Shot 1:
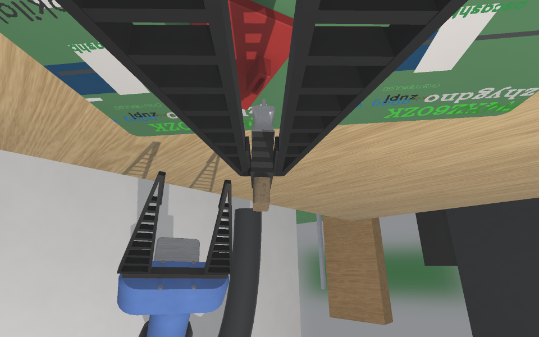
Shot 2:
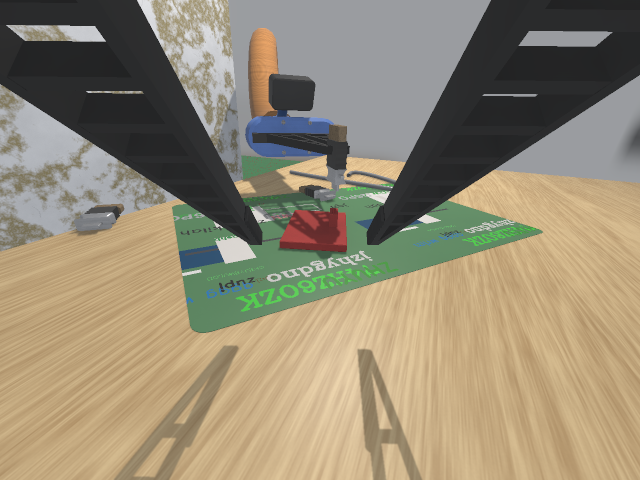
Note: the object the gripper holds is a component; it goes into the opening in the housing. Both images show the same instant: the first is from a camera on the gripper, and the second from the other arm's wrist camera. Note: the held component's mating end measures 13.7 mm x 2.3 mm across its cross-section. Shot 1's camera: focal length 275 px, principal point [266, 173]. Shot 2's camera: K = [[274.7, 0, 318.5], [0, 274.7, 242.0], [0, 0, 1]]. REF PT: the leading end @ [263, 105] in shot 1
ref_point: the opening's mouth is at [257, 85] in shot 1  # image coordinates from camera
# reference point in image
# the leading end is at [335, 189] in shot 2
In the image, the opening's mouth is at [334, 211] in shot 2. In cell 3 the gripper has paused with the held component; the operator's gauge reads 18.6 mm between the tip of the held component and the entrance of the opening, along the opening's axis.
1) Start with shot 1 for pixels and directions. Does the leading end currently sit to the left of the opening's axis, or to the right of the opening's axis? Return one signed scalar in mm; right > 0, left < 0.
3.3
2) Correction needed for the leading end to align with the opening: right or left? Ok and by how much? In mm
3.3 mm left
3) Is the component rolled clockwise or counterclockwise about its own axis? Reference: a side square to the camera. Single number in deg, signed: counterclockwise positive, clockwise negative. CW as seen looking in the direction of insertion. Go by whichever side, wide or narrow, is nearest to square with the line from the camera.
-1
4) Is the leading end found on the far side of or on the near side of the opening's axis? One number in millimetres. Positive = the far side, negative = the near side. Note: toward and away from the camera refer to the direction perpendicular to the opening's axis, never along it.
-7.7
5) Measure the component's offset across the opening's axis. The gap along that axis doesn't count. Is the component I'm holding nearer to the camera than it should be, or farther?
It's nearer than it should be.
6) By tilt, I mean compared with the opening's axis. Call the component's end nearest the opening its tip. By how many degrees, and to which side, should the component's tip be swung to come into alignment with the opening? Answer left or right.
2 degrees, left
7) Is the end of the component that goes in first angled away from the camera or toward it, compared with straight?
toward
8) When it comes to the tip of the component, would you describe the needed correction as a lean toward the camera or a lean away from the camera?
Away
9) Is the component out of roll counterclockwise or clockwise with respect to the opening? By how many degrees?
24° counterclockwise
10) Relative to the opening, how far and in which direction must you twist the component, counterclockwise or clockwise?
Twist it 24° clockwise.
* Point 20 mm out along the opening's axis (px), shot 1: [257, 115]
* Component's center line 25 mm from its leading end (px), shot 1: [262, 148]
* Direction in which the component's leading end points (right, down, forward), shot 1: [0.02, -0.96, 0.29]
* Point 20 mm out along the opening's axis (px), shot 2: [335, 190]
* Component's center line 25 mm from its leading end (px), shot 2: [336, 162]
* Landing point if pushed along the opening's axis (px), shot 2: [333, 208]
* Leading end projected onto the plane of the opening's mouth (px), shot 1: [263, 76]
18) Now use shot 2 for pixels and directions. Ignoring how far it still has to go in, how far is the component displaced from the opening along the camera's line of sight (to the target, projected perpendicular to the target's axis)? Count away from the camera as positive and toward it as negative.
+8.4 mm
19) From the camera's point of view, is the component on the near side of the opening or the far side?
The far side.
